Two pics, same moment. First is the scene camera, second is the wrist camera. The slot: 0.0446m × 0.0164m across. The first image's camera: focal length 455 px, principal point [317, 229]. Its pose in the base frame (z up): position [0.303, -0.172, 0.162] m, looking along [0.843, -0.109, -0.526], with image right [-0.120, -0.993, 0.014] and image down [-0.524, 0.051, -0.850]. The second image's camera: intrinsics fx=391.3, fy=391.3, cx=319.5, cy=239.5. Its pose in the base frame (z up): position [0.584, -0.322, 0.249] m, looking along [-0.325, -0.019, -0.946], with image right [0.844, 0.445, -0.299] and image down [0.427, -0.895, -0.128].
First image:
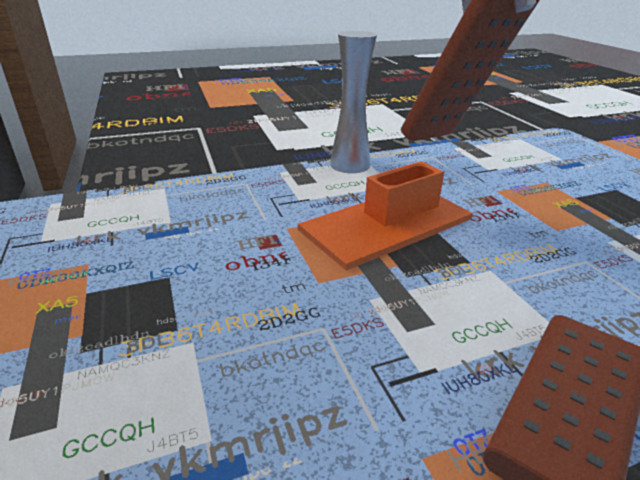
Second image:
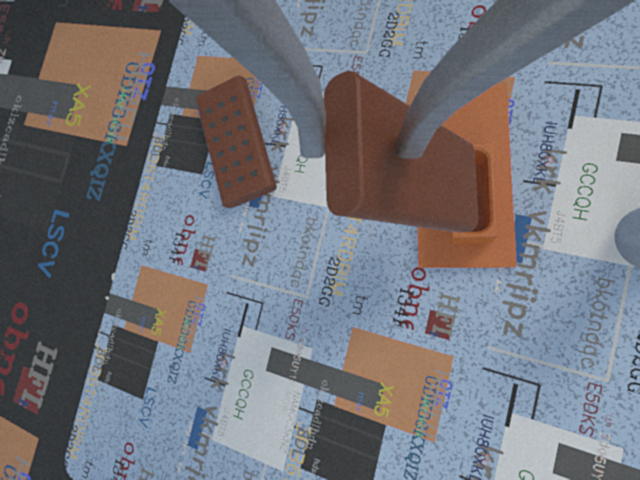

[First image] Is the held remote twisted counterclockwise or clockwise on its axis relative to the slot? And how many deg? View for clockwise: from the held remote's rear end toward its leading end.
0°
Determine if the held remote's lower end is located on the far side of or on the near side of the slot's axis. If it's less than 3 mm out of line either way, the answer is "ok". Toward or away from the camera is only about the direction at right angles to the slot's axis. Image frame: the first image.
ok
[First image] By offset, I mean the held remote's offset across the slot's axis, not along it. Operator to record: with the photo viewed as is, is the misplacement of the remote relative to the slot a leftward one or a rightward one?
Rightward
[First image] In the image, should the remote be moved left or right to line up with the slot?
Left
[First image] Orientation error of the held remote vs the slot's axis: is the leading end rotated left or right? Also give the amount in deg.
Left, 20°
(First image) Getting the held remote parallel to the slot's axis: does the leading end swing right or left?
Right
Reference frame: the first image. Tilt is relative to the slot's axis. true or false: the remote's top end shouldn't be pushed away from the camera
false
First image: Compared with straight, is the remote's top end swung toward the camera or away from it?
The top end is swung toward the camera.
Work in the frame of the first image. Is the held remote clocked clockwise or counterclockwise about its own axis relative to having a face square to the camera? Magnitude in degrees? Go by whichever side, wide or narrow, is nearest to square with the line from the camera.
Clockwise, 32°
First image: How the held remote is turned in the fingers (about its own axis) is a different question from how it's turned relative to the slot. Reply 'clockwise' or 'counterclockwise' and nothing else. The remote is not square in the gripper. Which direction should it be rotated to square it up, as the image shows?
clockwise
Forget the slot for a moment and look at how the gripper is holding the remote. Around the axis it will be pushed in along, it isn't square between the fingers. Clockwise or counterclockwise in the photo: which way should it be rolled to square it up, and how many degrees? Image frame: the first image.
clockwise, 2 degrees
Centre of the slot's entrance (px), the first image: [406, 174]
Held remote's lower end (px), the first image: [426, 131]
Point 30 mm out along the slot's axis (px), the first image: [411, 131]
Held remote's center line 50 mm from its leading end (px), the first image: [468, 61]
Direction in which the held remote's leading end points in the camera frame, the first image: [-0.29, 0.61, 0.73]
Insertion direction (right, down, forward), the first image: [-0.01, 0.85, 0.53]
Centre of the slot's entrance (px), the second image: [472, 189]
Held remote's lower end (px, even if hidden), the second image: [461, 187]
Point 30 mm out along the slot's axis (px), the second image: [477, 173]
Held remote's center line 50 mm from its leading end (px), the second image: [408, 167]
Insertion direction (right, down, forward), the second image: [0.30, 0.13, 0.95]
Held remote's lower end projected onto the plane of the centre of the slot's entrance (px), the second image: [459, 201]
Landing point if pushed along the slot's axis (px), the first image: [420, 175]
